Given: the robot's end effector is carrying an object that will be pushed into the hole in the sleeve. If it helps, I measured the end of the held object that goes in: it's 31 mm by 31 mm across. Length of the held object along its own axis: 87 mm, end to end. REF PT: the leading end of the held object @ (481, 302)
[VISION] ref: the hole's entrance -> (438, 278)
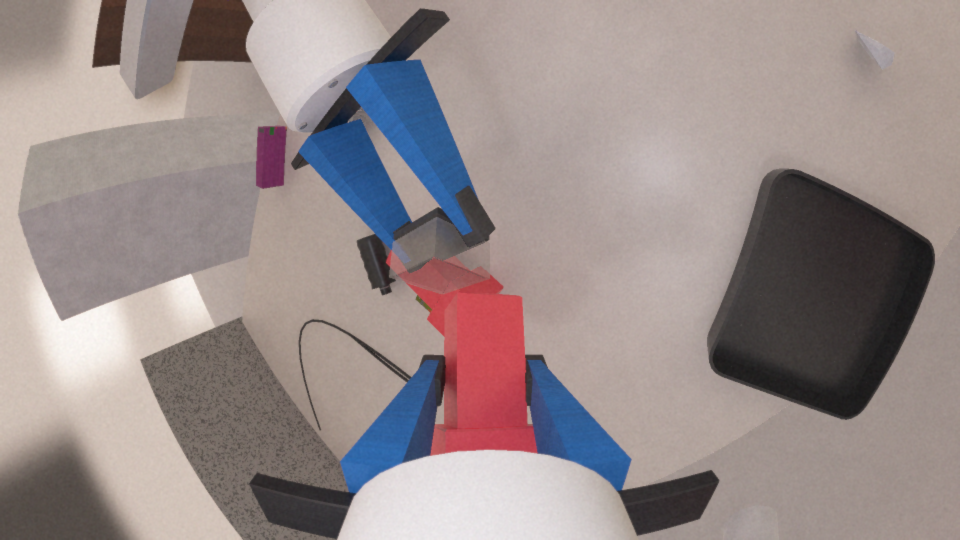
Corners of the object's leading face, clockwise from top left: (459, 290), (518, 295), (499, 311), (447, 307)
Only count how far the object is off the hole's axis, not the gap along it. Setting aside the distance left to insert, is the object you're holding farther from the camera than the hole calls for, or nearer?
Farther
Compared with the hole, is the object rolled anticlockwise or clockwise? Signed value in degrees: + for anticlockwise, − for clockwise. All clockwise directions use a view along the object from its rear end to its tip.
31
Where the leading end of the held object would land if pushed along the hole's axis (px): (481, 282)
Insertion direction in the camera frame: [0.00, -0.92, 0.39]
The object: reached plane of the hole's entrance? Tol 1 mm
No
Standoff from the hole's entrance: 10.4 mm
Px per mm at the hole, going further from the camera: 0.8
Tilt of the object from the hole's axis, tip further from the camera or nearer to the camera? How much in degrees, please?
Nearer, 1 degree
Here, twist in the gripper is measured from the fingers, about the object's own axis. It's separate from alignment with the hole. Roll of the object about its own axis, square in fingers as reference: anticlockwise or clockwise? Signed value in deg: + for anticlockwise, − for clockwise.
-16
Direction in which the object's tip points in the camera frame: [-0.01, -0.93, 0.38]
